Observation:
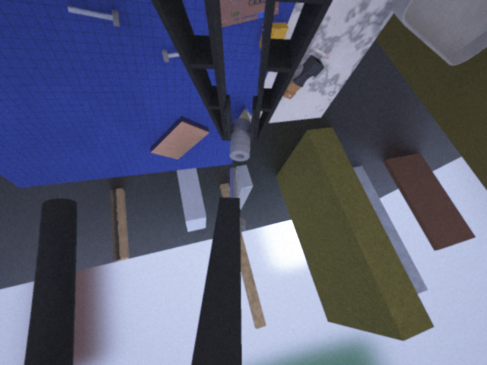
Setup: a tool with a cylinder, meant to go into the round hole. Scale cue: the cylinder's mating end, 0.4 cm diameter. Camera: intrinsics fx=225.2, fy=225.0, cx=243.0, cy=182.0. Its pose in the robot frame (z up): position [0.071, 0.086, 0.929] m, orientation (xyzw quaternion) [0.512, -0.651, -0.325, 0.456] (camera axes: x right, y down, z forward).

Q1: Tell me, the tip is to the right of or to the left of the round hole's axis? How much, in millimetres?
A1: 2.8 mm left
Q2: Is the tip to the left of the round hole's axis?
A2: Yes
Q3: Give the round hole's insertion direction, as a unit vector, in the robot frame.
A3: [0.00, -0.31, -0.95]
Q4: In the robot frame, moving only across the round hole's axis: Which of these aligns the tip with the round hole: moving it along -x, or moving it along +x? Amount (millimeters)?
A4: 0.1 mm -x
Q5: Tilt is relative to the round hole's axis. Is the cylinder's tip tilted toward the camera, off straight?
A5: No.
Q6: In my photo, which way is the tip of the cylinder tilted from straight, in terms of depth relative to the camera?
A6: Away from the camera
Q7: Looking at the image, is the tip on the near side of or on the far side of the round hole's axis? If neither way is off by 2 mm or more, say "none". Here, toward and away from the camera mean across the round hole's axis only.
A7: none
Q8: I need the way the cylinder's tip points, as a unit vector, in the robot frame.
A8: [-0.19, -0.22, -0.96]
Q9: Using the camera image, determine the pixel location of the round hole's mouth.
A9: (239, 156)
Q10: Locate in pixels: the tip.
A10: (233, 169)
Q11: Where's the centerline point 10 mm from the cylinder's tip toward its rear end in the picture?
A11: (233, 185)
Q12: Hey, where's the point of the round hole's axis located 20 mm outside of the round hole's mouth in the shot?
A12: (237, 190)
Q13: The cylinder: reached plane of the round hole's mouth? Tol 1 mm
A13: No
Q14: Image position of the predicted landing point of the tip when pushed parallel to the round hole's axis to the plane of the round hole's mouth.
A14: (234, 156)
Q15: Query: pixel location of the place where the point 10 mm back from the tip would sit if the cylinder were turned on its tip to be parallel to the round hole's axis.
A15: (232, 187)
